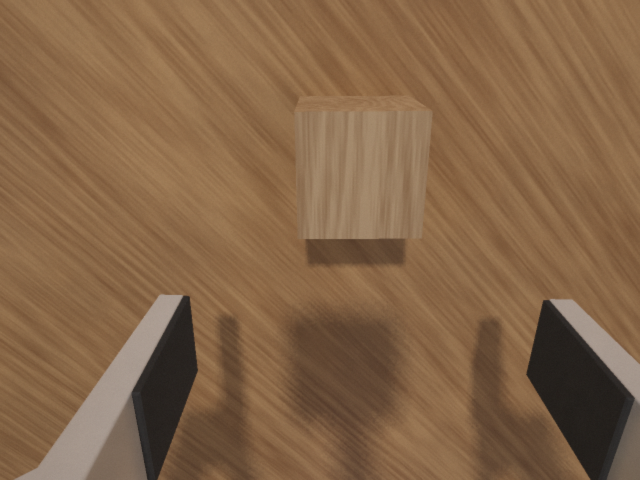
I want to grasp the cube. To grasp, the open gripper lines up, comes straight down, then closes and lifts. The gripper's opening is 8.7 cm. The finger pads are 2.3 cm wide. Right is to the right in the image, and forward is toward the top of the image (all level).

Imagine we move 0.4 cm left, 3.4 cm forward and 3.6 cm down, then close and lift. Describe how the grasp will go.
It's held firmly, and lifts cleanly.
